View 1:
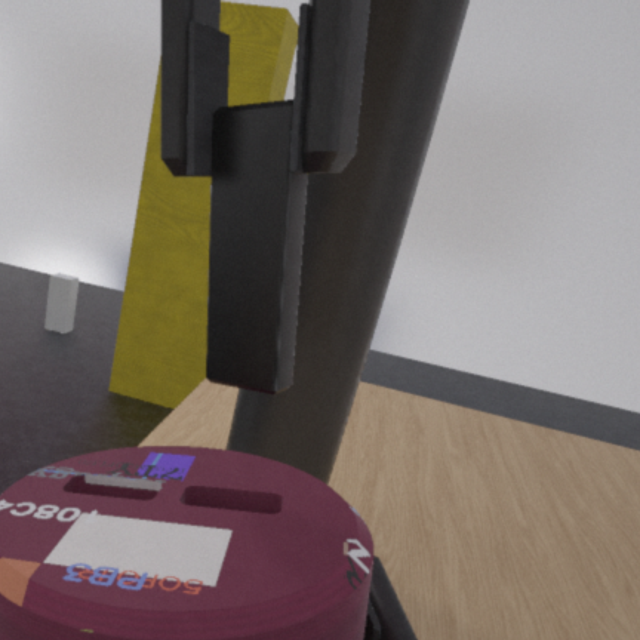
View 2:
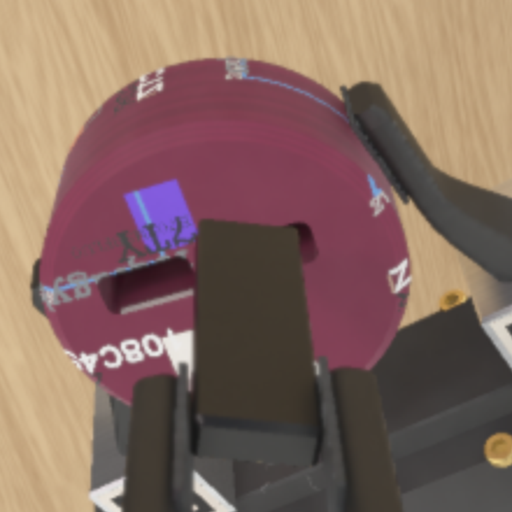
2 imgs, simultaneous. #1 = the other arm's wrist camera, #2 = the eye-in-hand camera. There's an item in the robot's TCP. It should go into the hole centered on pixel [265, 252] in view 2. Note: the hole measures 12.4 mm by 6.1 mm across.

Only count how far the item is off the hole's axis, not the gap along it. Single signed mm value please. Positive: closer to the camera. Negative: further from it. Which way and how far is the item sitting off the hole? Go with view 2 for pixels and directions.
10

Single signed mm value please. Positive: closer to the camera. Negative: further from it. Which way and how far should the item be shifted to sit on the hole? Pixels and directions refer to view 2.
-10

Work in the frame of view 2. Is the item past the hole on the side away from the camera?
No

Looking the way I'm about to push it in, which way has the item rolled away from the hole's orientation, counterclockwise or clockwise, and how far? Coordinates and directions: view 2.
Clockwise, 25°.

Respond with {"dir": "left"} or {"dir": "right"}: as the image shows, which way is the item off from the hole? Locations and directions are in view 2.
{"dir": "left"}

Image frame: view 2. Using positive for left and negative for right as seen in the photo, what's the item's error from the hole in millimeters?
+2 mm

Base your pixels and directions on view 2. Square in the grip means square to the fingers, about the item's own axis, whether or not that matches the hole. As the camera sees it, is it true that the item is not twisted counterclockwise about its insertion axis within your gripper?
Yes

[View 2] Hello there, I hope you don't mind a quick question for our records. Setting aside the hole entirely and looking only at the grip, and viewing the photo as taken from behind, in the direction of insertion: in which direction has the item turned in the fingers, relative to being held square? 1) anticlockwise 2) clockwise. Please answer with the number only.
2
